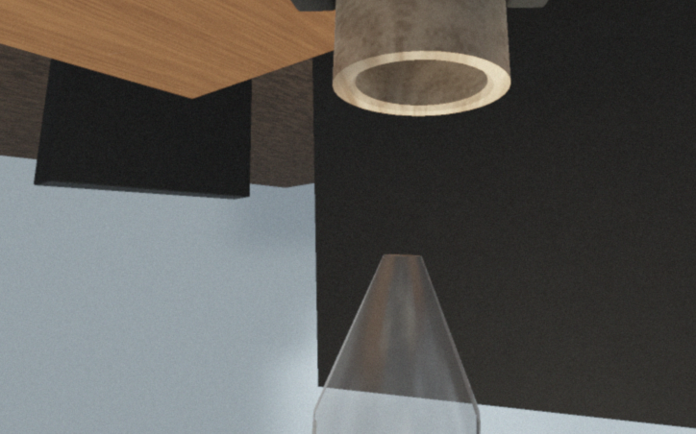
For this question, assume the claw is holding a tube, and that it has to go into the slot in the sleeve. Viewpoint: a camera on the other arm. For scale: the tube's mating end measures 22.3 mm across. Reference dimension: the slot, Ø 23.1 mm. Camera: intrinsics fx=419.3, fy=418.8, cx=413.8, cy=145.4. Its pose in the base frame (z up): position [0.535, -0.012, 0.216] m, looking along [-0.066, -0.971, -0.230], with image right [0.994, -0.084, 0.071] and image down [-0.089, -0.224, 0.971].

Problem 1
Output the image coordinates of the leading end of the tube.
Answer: [402, 255]
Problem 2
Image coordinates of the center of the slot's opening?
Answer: [421, 89]
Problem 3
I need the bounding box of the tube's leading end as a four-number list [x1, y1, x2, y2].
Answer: [383, 254, 421, 256]
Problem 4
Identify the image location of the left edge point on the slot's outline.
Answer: [355, 90]
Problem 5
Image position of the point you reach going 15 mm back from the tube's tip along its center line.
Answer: [398, 367]
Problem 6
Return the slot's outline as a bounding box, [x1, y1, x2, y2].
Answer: [354, 62, 488, 110]
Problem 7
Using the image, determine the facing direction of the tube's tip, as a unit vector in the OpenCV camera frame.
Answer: [0.03, -0.98, 0.22]
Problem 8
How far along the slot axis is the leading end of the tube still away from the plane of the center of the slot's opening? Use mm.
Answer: 27.8 mm
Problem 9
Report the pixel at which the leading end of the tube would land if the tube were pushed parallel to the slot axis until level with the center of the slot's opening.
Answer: [402, 77]
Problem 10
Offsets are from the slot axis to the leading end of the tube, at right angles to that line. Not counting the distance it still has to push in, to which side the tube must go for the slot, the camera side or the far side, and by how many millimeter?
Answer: To the far side, 5.8 mm.
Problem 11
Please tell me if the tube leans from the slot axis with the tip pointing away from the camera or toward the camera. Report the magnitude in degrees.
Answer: 0°
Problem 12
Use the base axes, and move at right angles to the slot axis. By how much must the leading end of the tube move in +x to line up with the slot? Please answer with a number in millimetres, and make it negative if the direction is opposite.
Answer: 2.7
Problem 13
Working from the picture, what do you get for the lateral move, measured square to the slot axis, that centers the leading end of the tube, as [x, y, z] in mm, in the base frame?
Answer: [2.7, -6.1, 0.2]
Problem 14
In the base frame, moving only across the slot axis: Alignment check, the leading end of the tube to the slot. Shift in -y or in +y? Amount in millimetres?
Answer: -y, 6.1 mm
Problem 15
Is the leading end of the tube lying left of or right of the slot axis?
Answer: left
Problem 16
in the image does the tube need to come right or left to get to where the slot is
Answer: right
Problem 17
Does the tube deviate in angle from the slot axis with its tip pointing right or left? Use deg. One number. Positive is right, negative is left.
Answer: 2
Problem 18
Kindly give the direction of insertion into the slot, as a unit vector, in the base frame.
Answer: [0.06, 0.00, -1.00]
